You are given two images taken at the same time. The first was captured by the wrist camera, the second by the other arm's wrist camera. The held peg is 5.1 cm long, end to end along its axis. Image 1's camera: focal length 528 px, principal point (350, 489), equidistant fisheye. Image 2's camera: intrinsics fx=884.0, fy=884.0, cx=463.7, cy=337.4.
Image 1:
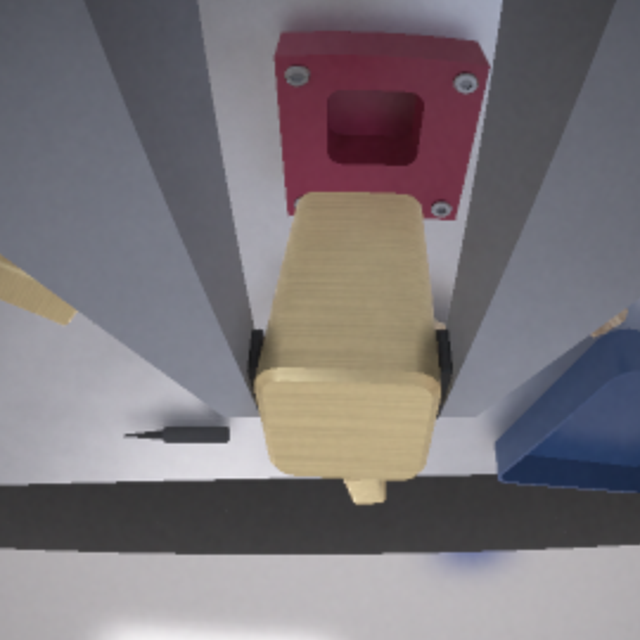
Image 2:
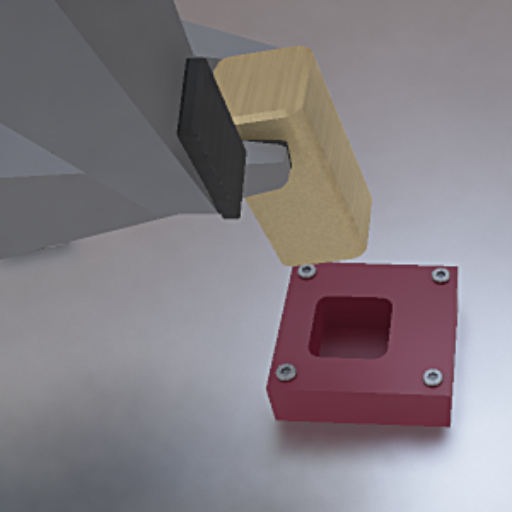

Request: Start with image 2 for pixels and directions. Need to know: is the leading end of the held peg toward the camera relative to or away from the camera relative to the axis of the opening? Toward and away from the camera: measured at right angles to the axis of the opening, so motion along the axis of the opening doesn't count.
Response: Toward

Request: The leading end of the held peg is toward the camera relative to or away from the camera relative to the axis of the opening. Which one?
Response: Toward

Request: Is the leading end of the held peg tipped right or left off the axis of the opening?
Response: Right

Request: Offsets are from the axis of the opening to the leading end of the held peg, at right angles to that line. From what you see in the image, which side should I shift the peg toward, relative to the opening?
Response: The right

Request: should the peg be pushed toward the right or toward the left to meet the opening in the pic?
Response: toward the right
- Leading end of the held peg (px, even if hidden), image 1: (358, 241)
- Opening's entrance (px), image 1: (374, 129)
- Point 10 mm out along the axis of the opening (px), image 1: (375, 148)
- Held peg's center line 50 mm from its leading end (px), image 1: (347, 431)
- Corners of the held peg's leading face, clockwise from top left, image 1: (302, 194), (416, 197), (408, 285), (307, 281)
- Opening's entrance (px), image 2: (351, 326)
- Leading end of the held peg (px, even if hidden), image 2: (328, 231)
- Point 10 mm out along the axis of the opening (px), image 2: (347, 306)
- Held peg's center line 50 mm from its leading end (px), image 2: (256, 84)
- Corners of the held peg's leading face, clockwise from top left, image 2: (294, 206), (370, 196), (363, 257), (284, 266)
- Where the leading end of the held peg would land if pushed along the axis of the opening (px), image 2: (346, 337)
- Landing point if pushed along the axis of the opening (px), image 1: (356, 125)

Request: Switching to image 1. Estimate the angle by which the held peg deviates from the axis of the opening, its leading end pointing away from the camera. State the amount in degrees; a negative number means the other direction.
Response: 11.6

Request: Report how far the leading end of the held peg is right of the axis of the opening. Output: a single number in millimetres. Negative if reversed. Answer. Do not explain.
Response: -4

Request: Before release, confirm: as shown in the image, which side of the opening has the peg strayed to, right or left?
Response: Left
